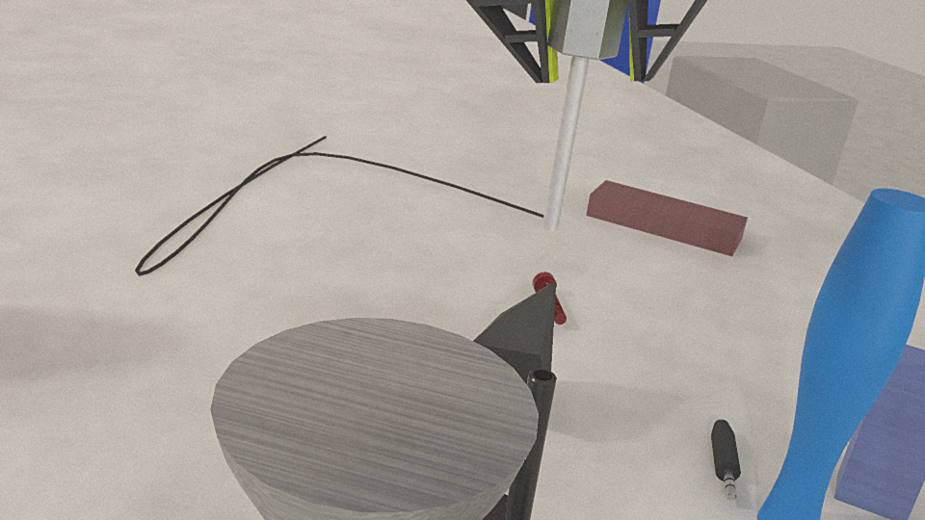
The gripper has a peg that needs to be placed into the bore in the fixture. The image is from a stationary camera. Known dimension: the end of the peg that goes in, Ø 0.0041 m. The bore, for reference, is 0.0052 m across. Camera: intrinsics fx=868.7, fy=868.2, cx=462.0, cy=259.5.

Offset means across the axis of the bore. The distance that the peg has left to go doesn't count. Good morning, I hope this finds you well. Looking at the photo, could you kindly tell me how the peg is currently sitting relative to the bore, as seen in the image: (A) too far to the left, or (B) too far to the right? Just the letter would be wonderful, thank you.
A

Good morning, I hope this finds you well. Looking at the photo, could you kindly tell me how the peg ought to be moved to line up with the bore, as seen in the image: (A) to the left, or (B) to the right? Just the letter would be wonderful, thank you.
B

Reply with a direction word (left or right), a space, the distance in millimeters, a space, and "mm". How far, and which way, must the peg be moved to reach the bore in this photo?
right 5 mm
